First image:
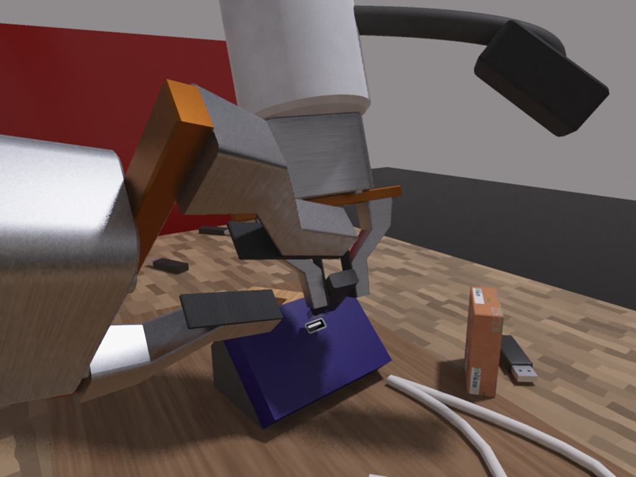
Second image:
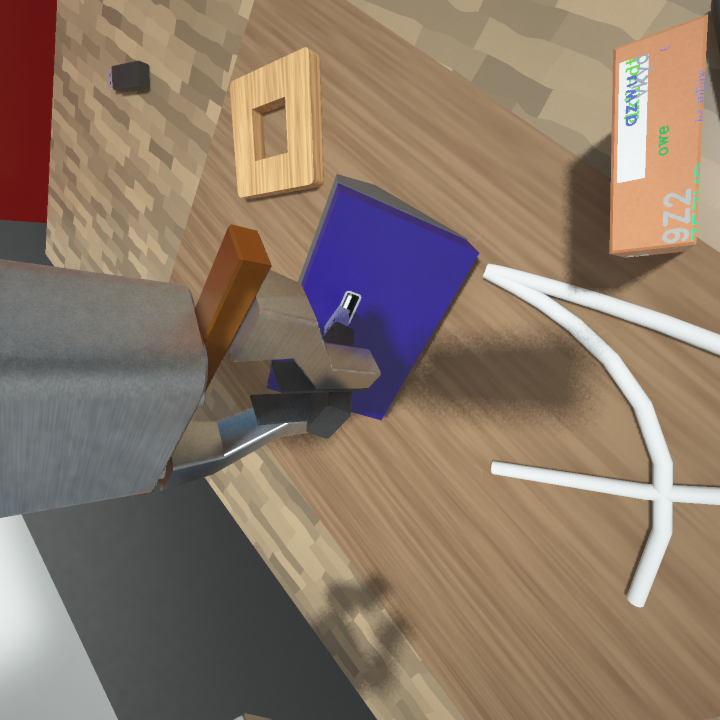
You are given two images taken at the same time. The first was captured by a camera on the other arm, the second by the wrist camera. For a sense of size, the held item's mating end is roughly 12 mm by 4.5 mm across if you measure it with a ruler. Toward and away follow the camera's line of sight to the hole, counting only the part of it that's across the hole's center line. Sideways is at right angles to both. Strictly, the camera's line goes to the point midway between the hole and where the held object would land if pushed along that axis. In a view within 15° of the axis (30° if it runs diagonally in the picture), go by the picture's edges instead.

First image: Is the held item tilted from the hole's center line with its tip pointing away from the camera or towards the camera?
Away

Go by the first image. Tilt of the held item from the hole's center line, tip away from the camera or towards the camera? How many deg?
Away, 11.2°

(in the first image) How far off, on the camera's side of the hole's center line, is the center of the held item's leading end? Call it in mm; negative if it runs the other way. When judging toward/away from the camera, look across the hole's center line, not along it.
0

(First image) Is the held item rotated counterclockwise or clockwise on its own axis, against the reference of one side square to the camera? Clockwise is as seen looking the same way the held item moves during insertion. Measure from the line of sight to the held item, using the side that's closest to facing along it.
Clockwise

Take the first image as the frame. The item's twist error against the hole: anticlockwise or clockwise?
The twist error is clockwise.

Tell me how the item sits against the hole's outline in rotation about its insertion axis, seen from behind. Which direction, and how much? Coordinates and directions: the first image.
Clockwise, 8.3 degrees

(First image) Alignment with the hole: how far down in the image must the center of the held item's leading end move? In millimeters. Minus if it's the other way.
+5

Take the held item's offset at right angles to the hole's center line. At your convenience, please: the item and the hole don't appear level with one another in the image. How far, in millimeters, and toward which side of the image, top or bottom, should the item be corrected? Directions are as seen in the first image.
Toward the bottom, 5 mm
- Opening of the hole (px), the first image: (315, 325)
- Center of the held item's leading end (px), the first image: (316, 314)
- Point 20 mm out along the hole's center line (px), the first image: (331, 311)
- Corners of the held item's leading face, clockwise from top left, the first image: (306, 313), (324, 308), (326, 315), (308, 320)
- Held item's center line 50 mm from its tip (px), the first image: (343, 278)
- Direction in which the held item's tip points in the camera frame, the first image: [-0.28, 0.50, 0.82]
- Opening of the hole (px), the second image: (347, 307)
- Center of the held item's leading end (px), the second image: (336, 317)
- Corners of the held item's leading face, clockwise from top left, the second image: (339, 304), (349, 309), (334, 330), (324, 325)
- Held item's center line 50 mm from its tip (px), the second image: (327, 421)
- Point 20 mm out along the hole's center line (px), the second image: (350, 331)
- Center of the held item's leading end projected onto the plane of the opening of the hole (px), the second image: (336, 308)
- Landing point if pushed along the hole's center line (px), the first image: (310, 320)

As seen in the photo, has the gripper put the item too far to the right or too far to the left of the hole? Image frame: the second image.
It has put it too far to the left.

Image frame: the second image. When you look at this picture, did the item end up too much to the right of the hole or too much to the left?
left
